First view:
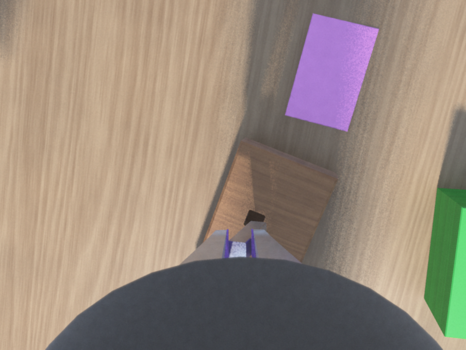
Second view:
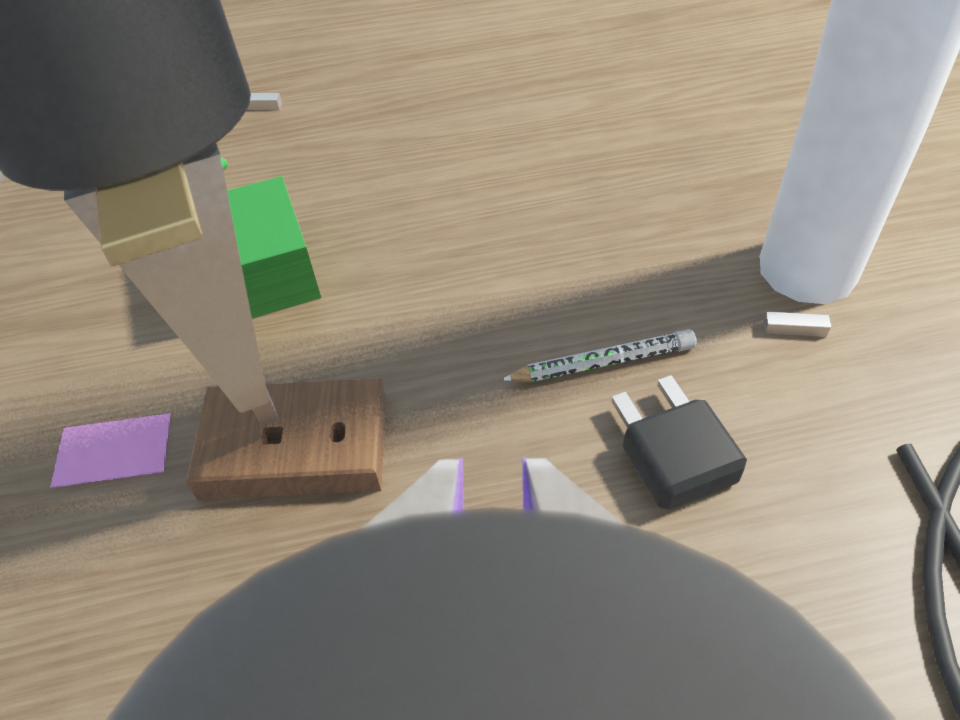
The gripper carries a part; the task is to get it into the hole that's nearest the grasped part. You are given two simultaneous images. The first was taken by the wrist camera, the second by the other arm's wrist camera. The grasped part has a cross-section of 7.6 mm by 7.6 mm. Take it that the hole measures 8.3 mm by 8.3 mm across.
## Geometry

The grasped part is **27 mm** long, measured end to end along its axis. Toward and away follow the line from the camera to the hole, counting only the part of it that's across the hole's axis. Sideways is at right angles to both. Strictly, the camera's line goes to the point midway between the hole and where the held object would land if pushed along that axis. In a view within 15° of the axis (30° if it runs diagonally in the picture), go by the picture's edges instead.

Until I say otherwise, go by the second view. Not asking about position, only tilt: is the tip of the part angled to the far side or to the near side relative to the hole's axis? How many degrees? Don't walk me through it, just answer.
11° to the far side
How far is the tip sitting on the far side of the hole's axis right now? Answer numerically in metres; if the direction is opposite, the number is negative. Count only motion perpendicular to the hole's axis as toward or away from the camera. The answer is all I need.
+0.0029
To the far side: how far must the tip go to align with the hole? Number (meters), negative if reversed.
-0.0029
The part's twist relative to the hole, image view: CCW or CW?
CCW
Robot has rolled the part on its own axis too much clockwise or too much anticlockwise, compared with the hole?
anticlockwise
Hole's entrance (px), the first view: [254, 220]
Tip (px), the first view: [258, 229]
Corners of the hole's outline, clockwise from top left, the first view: [249, 209], [265, 215], [259, 231], [243, 225]
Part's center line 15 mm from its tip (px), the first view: [247, 240]
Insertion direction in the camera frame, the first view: [0.17, -0.18, 0.97]
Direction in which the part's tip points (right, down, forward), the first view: [0.36, -0.19, 0.91]
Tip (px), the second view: [267, 415]
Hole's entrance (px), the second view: [272, 435]
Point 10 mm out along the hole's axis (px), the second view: [265, 422]
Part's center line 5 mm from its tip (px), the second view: [264, 410]
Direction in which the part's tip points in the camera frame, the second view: [-0.04, 0.47, 0.88]
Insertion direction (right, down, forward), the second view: [0.05, 0.61, 0.79]
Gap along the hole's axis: 0.0099 m
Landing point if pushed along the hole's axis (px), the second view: [273, 428]
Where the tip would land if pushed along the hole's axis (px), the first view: [260, 223]
